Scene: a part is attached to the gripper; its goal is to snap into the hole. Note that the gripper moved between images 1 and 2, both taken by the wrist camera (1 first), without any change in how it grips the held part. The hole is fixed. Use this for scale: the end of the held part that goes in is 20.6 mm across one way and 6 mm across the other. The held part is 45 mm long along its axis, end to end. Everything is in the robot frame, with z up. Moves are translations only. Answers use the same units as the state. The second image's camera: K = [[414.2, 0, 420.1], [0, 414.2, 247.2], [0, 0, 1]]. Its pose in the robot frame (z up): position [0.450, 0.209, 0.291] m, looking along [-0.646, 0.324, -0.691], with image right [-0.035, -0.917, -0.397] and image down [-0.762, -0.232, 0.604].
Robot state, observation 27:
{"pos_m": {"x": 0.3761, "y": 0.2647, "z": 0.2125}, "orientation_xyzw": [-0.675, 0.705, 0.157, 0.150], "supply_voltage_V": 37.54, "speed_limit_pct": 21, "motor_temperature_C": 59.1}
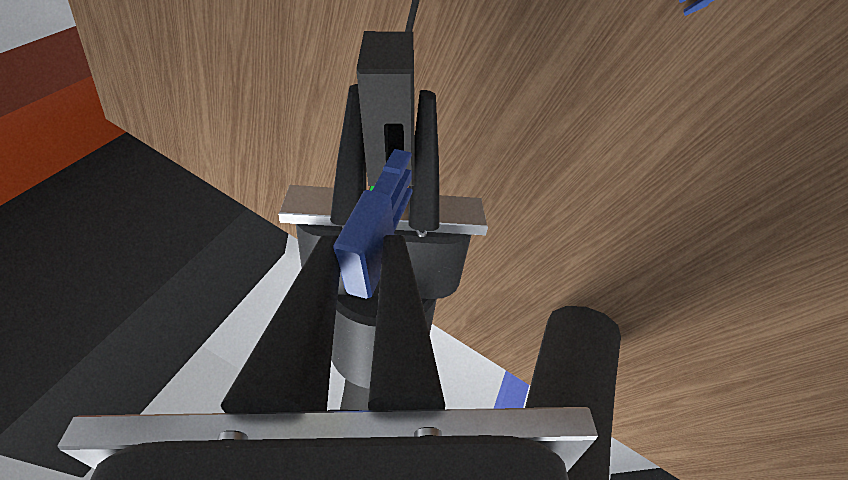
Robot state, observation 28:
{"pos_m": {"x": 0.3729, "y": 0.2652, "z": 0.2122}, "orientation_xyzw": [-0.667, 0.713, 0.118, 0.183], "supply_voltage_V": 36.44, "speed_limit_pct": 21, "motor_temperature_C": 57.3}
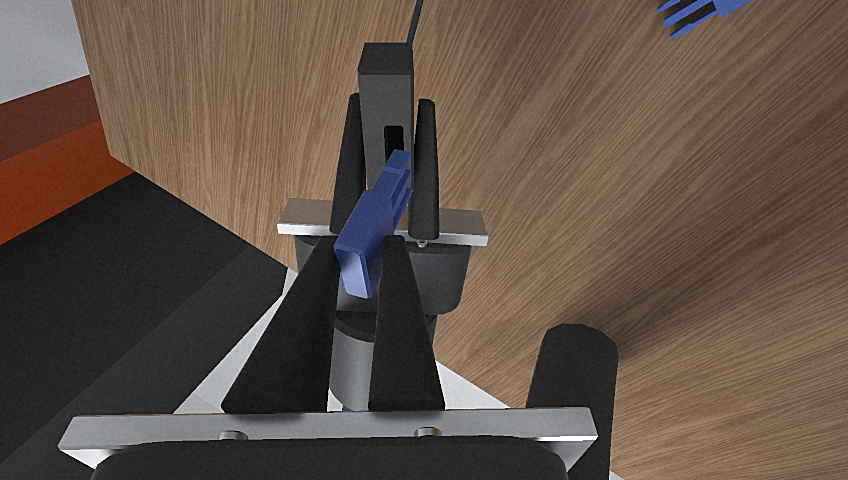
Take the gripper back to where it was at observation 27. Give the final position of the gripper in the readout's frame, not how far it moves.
{"x": 0.3761, "y": 0.2647, "z": 0.2125}

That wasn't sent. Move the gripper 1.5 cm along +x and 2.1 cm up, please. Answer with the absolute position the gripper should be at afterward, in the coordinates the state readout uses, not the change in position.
{"x": 0.3879, "y": 0.2652, "z": 0.2332}
